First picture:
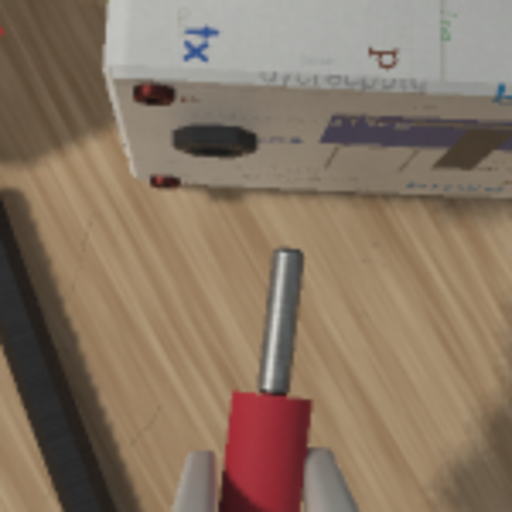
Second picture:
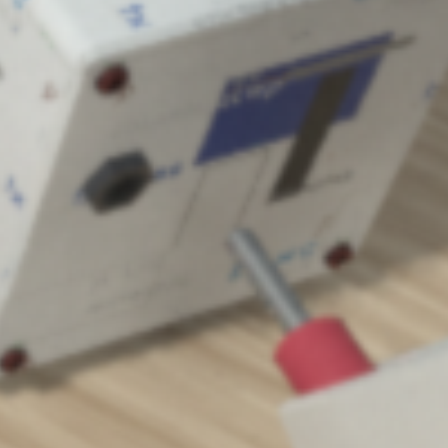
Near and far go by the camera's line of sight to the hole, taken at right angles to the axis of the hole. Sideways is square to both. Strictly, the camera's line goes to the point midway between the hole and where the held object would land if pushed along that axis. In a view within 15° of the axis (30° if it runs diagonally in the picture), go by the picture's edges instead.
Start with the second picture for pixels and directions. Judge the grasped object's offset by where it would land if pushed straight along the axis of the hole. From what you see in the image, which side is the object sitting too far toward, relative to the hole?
The right
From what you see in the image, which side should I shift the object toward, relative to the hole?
The left
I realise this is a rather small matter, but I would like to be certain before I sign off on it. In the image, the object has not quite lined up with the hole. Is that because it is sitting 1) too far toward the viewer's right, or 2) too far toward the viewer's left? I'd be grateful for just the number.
1
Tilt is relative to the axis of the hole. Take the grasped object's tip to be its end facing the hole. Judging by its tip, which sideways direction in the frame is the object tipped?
Right
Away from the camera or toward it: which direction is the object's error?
Away from the camera.
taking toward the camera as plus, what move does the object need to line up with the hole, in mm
+6 mm
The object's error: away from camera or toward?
Away from the camera.
